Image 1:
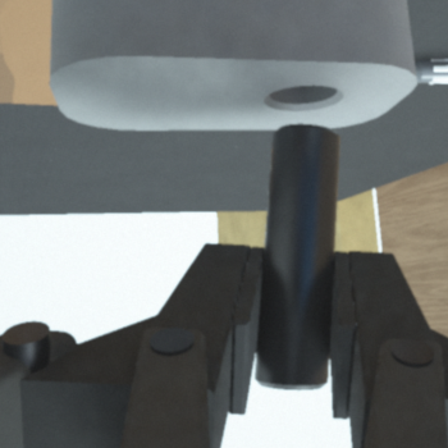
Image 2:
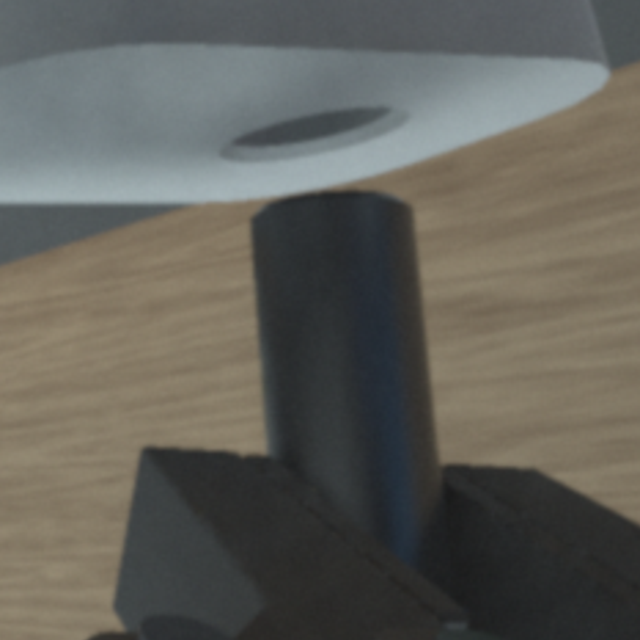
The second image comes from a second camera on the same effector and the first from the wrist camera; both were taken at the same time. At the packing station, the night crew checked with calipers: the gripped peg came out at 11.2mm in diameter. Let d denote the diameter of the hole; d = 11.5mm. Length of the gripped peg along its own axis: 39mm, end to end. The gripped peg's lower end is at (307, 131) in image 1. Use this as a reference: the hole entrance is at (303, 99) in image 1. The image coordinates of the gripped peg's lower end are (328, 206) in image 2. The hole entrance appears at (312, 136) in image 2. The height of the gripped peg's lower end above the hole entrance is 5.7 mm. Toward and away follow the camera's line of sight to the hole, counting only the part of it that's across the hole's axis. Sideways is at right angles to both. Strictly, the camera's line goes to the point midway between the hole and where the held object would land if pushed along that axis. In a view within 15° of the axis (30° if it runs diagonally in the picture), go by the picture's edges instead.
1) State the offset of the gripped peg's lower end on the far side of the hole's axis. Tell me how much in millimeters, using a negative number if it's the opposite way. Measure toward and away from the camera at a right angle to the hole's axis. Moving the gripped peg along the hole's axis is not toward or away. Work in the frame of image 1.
0
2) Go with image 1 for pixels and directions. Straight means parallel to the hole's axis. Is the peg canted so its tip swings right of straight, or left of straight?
Right
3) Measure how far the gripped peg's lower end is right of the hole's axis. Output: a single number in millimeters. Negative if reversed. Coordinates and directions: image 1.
0
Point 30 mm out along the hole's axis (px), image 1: (318, 281)
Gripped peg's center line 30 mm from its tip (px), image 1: (295, 319)
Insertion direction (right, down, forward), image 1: [-0.09, -0.97, 0.24]
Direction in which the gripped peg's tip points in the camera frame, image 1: [0.05, -0.97, 0.24]
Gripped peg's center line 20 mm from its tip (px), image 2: (351, 469)
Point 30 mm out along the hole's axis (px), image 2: (401, 529)
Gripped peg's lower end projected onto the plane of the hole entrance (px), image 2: (312, 136)
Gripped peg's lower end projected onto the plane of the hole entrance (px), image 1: (304, 99)
